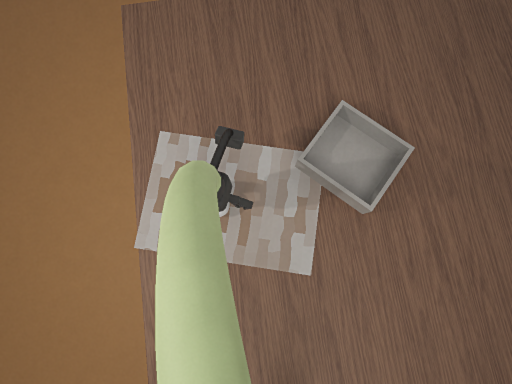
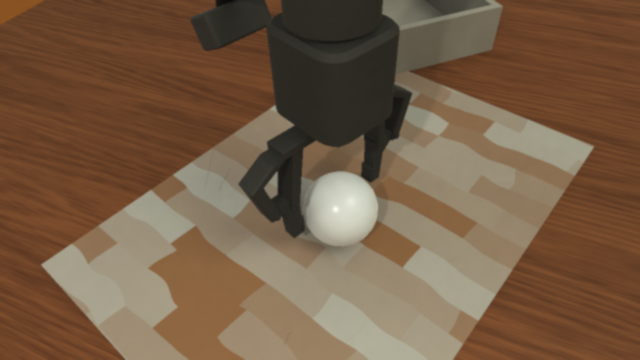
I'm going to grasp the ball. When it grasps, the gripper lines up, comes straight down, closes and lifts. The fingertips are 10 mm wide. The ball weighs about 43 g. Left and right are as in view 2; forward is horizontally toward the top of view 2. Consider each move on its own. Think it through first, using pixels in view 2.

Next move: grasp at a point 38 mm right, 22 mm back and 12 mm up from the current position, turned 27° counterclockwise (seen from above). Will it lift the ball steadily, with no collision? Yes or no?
Open fingertips: (379, 251) and (402, 181)
Their height above the table: 32 mm
Way in: clear.
Between the pads: nothing. They close 6 mm to the side of it.
Answer: No

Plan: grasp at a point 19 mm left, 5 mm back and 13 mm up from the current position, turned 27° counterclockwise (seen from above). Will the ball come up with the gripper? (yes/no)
Open fingertips: (289, 229) and (323, 164)
Their height above the table: 33 mm
Way in: clear.
The fingers overlap it by 10 mm from their tips.
They meet a corner or a slope.
That's too steep for friction to hold.
Answer: no

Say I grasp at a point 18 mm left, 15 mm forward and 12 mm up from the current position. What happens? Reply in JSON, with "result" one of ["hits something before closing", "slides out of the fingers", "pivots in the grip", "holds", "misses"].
Open fingertips: (274, 199) and (340, 155)
Their height above the table: 32 mm
Way in: clear.
Between the pads: nothing. They close 4 mm to the side of it.
Answer: {"result": "misses"}
